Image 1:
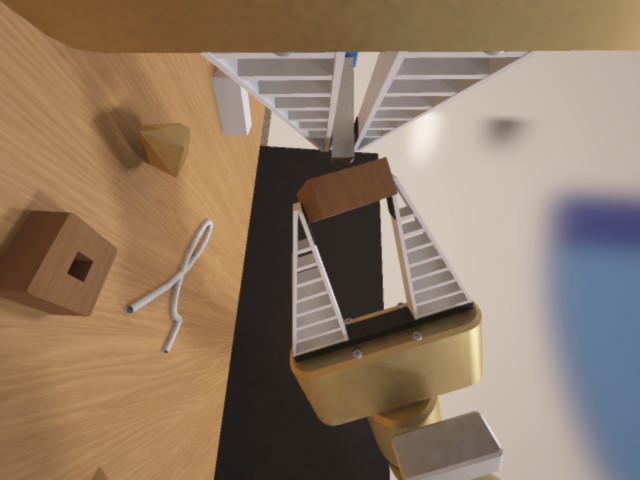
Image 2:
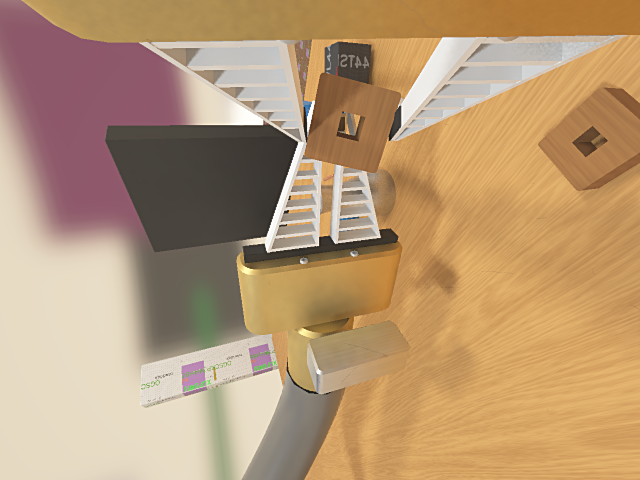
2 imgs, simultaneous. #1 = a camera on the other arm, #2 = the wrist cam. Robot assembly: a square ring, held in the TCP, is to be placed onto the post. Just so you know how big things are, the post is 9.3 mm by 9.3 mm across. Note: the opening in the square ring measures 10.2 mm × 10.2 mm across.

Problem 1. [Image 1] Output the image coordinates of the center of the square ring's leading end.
(337, 177)

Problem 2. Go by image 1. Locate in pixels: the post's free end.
(342, 162)

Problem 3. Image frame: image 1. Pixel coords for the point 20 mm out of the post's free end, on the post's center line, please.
(343, 208)

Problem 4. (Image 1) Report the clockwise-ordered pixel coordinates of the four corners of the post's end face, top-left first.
(335, 161), (351, 160), (349, 164), (334, 164)

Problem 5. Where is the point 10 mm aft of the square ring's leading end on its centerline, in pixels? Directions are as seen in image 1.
(344, 198)

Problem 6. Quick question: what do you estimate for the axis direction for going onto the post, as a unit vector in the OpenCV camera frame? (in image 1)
[-0.02, -1.00, -0.07]

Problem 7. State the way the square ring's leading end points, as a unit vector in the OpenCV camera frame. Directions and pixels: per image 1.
[-0.31, -0.95, -0.06]

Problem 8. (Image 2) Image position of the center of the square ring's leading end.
(347, 122)

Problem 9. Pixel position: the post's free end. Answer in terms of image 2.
(338, 124)

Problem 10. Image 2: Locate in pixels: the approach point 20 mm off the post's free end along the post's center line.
(354, 129)

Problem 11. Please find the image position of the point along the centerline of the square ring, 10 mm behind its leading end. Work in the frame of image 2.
(349, 125)

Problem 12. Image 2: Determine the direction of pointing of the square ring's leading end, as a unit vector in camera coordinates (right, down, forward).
[0.00, -0.48, 0.88]

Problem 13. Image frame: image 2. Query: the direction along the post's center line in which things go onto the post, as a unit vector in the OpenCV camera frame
[-0.29, -0.45, 0.84]

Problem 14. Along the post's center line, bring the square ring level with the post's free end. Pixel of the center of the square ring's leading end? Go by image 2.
(343, 121)

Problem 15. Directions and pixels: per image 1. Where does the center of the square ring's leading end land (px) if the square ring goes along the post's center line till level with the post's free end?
(336, 163)

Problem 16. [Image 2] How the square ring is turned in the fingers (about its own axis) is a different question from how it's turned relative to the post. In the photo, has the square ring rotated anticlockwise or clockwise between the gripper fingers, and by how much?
It has rotated 13.5° clockwise between the fingers.

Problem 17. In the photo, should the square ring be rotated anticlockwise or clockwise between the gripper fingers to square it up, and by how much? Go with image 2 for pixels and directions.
It should be rotated 13.5° anticlockwise between the fingers.

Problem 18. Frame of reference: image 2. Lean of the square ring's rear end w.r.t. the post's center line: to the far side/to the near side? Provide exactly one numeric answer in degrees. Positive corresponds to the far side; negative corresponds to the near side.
-16.3

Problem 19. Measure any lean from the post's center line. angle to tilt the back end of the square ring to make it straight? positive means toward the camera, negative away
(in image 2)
-16.3°

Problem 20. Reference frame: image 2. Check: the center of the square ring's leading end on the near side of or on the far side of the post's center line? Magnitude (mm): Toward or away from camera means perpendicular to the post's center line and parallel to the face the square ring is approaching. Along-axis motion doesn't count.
1.9 mm to the far side

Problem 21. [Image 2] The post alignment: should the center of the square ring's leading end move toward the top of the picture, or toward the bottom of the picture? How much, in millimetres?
2.1 mm down

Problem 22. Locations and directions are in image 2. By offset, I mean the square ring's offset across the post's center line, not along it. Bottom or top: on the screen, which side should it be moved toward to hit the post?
bottom

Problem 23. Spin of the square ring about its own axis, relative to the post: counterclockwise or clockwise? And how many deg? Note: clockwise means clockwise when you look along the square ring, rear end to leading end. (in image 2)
13.5 degrees clockwise

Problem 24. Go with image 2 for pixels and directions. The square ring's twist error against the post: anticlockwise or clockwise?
The twist error is clockwise.

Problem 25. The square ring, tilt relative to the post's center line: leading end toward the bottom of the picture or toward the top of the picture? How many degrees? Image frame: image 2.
5.2 degrees up

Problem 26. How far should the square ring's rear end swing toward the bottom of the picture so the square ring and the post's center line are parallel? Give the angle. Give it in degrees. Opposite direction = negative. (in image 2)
-5.2
